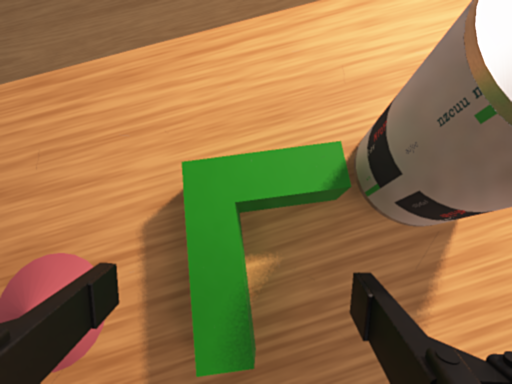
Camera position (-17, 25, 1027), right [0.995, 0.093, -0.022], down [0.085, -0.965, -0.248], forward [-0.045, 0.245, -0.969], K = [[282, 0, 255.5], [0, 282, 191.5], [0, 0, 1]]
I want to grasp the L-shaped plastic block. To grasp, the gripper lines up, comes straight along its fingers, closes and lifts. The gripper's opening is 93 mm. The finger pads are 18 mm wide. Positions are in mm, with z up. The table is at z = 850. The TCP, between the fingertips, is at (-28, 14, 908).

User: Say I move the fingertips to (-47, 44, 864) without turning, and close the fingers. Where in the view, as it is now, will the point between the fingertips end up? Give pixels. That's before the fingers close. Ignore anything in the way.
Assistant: (213, 225)

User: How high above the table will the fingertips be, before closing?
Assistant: 14 mm

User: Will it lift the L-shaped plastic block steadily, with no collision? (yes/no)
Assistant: yes

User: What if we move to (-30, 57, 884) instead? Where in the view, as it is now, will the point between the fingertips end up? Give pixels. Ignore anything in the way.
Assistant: (243, 198)

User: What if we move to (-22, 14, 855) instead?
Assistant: (251, 281)
